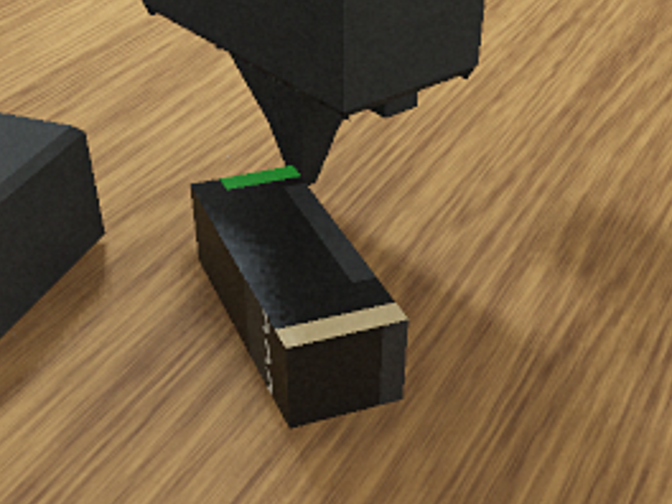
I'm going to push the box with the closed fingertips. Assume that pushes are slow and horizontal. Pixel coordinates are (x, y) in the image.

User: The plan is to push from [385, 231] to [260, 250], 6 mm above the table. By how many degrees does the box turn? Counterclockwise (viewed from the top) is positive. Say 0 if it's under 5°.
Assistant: 24
